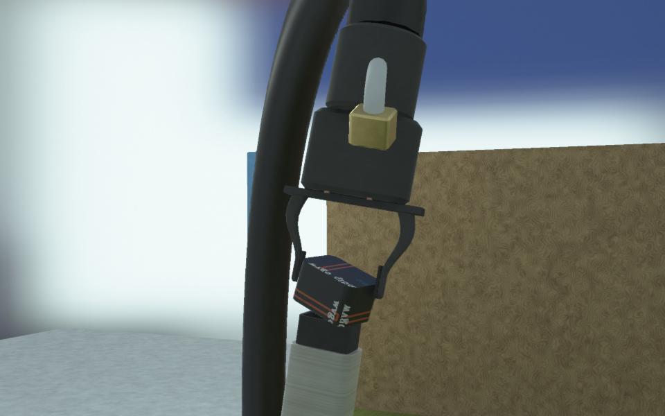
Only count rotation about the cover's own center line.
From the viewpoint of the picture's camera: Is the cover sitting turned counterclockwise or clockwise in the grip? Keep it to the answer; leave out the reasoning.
Clockwise
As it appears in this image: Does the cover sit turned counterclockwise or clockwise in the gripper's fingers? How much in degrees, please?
Clockwise, 19°
